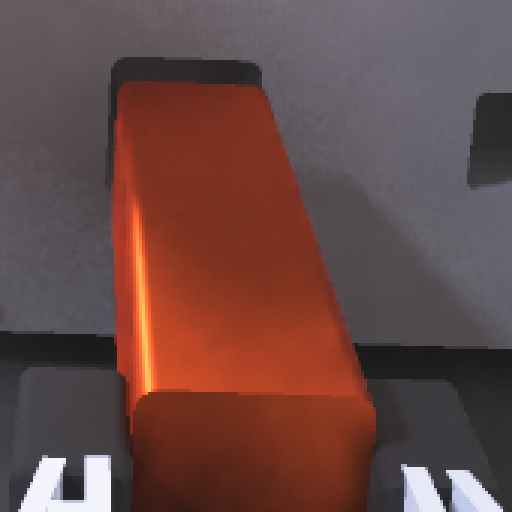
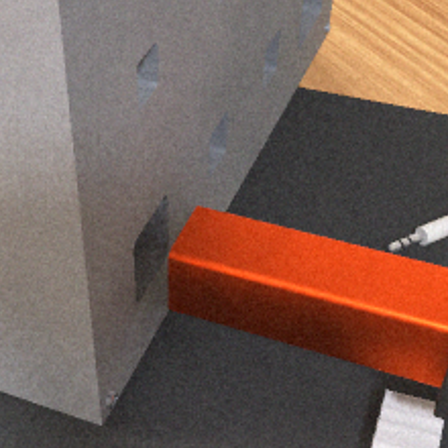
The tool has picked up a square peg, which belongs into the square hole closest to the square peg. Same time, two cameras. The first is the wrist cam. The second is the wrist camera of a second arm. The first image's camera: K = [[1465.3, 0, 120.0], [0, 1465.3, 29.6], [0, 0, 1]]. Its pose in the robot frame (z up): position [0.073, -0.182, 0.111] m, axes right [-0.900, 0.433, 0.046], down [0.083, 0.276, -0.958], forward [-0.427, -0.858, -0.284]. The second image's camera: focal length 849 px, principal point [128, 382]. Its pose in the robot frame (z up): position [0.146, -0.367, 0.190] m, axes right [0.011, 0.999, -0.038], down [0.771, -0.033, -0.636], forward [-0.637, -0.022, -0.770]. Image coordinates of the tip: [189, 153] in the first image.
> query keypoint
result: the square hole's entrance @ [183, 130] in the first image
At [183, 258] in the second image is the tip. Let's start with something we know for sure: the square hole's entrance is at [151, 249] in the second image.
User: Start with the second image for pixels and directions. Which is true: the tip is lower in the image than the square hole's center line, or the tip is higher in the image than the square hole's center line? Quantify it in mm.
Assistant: Higher, 0.1 mm

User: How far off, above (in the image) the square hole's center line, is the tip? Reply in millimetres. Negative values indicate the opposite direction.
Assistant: 0.1

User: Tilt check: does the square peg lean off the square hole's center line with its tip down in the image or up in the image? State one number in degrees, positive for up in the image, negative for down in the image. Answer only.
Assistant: -0.1

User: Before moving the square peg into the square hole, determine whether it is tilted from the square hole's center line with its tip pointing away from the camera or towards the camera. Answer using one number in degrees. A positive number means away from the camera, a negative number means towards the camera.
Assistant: -0.1
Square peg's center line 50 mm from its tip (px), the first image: [216, 315]
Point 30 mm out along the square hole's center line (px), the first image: [196, 209]
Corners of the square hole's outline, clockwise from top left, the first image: [111, 55], [264, 61], [253, 202], [105, 197]
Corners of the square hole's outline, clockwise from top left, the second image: [167, 191], [167, 255], [136, 306], [133, 243]
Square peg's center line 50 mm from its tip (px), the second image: [366, 307]
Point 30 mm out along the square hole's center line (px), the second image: [256, 278]
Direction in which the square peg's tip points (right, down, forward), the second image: [-0.91, -0.29, 0.29]
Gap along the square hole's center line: 9.3 mm
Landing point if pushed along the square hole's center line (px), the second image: [152, 249]
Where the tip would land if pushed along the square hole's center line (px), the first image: [185, 131]

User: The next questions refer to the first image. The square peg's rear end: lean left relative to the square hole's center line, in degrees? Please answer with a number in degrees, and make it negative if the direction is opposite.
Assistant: -0.2
